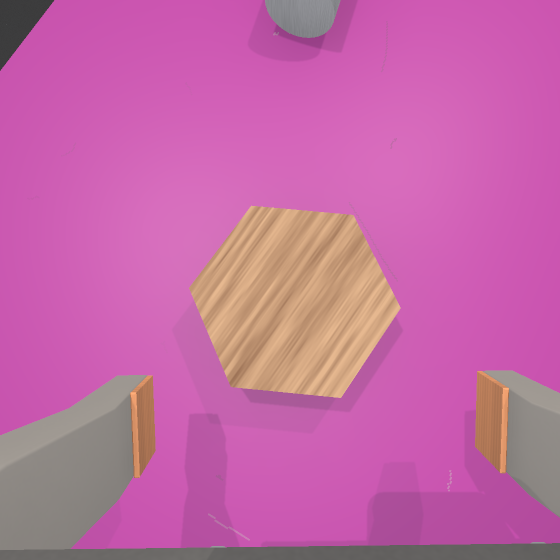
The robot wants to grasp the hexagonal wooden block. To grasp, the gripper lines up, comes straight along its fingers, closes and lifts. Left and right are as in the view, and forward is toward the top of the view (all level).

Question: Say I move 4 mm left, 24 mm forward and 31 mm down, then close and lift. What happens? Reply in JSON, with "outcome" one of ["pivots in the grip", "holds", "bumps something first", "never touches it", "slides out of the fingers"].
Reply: {"outcome": "holds"}

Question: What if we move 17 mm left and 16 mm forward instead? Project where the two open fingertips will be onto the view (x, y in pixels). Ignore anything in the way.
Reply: (103, 360) and (417, 356)

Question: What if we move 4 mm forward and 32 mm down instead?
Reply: (179, 392) and (436, 388)

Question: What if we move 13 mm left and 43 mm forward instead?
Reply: (122, 273) and (424, 269)

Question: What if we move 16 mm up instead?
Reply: (137, 421) and (502, 416)

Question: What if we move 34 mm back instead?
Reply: (148, 537) and (485, 533)

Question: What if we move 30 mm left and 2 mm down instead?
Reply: (58, 412) and (374, 408)
